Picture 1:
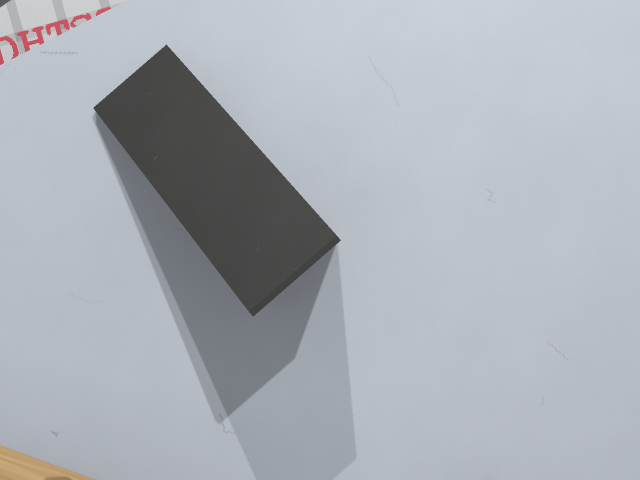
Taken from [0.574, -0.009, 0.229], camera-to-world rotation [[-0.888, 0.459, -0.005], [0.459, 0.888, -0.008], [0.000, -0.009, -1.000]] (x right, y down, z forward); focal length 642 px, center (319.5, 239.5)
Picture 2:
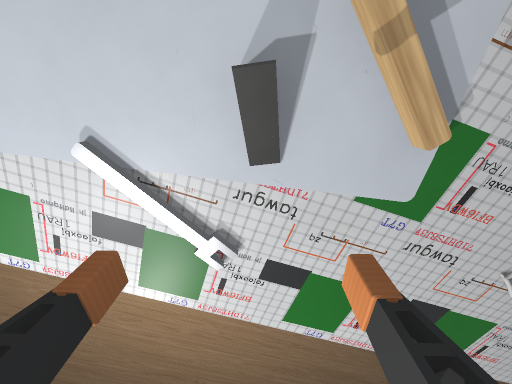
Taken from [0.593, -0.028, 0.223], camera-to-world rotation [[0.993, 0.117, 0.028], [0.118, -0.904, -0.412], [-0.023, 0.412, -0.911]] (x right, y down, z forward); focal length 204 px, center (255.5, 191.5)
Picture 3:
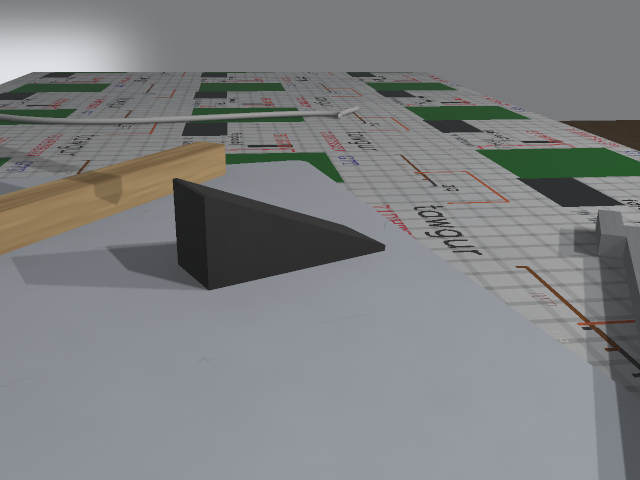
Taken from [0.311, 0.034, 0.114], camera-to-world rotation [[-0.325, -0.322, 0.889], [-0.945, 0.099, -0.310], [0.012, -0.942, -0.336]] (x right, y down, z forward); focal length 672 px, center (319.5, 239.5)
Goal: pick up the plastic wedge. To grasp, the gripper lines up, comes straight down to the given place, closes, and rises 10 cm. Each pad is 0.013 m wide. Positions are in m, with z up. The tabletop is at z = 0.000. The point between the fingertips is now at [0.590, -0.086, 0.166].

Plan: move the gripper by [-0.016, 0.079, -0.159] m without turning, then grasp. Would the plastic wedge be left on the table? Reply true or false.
false

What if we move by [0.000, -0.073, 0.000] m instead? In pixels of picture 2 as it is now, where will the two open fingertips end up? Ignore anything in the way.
[145, 371] and [302, 375]

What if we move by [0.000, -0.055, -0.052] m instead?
[179, 270] and [294, 272]

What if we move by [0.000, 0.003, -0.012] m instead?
[140, 239] and [335, 241]

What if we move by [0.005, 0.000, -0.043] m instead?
[179, 211] and [324, 212]
